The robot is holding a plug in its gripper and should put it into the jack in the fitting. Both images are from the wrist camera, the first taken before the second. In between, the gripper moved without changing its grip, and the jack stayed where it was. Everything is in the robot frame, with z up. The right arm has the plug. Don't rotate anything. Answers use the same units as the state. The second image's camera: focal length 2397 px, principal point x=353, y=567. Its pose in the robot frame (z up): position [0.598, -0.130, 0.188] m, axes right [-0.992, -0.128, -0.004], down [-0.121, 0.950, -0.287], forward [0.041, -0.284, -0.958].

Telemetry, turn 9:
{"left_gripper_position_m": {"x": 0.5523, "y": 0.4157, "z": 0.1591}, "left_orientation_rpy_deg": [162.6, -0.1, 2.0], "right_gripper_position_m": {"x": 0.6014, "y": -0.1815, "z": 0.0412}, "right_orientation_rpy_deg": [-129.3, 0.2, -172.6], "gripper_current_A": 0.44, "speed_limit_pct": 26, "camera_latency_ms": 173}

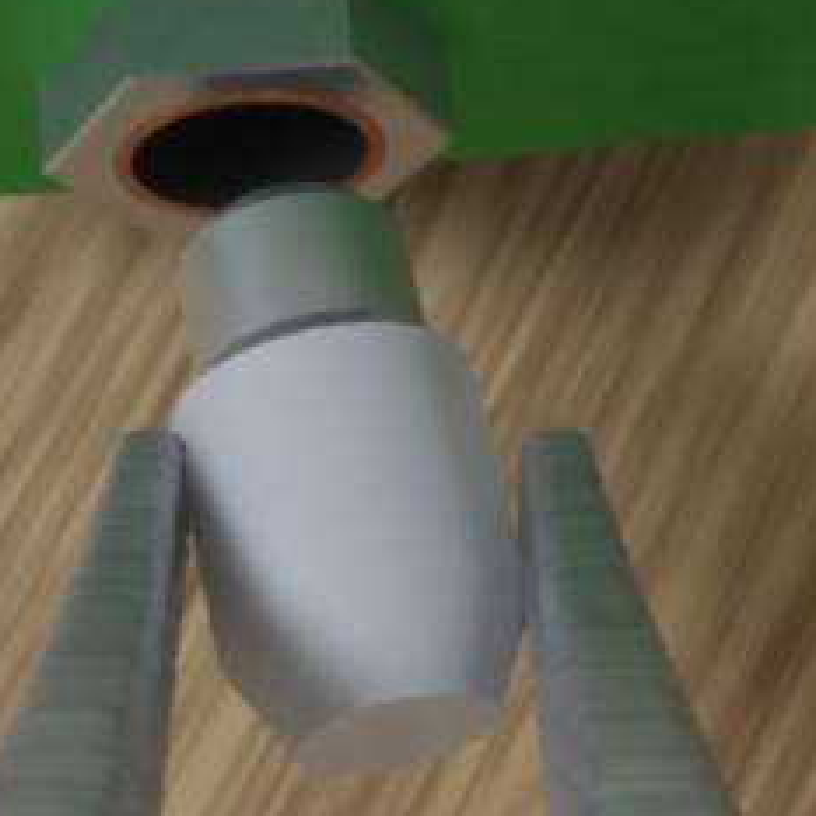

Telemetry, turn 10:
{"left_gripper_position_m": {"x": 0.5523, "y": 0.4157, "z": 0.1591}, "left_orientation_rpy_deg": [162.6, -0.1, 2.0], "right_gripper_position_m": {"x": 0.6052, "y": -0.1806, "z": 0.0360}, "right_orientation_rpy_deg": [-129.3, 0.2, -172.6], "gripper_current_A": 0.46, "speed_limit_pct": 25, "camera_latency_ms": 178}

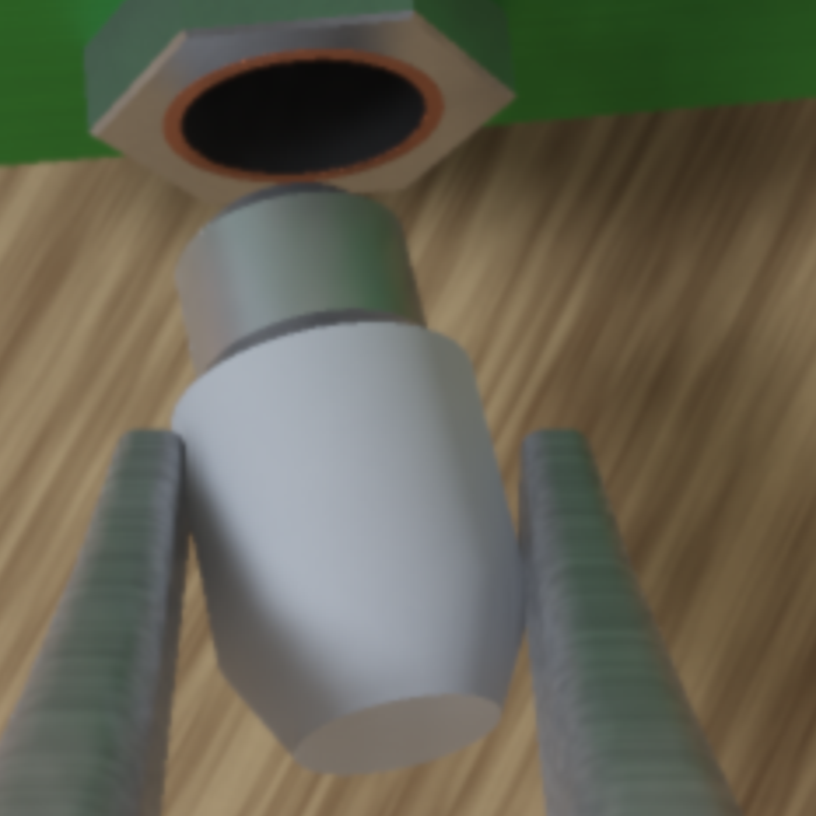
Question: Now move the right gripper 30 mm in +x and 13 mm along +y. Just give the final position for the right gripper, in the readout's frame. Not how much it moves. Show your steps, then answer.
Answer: Now at {"x": 0.6052, "y": -0.1806, "z": 0.0360}
Move by {"x": 0.0300, "y": 0.0130, "z": 0.0000}
x: 0.6052 + 0.0300 = 0.6352
y: -0.1806 + 0.0130 = -0.1676
z: 0.0360 + 0.0000 = 0.0360
Final answer: {"x": 0.6352, "y": -0.1676, "z": 0.0360}
